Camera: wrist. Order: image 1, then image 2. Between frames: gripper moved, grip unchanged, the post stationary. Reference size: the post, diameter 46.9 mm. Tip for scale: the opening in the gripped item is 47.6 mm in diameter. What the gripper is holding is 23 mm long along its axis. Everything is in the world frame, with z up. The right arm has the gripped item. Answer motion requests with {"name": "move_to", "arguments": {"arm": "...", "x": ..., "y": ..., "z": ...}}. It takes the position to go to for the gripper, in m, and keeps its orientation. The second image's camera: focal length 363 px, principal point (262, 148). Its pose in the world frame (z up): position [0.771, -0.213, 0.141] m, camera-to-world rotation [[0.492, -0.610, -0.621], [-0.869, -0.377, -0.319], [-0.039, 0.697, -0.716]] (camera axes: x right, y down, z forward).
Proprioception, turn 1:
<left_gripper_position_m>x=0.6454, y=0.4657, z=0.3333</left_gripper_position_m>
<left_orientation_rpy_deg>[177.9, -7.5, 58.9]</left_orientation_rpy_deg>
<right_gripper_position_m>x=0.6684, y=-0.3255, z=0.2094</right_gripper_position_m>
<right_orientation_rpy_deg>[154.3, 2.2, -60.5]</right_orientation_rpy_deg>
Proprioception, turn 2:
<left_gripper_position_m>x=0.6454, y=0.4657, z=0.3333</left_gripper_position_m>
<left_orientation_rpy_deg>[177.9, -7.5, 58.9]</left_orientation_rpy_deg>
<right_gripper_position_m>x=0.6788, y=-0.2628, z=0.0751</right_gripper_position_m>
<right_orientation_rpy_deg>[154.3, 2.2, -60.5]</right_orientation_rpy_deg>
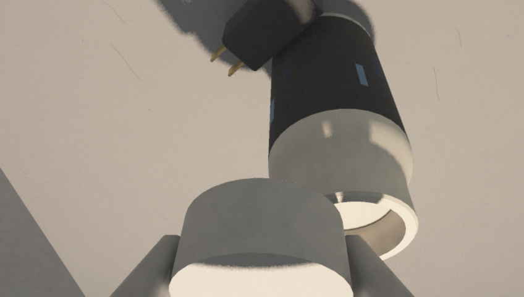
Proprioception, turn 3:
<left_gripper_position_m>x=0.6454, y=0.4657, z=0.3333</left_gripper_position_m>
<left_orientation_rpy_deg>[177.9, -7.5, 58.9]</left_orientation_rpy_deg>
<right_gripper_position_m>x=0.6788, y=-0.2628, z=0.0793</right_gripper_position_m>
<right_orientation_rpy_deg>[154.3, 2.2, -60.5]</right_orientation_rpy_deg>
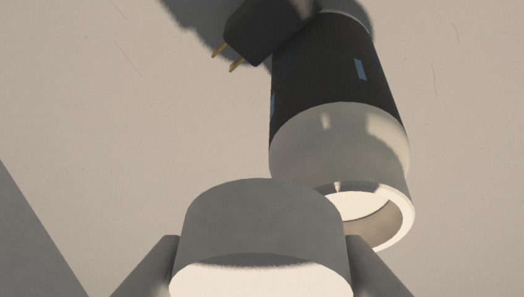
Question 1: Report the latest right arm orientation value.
[154.3, 2.2, -60.5]
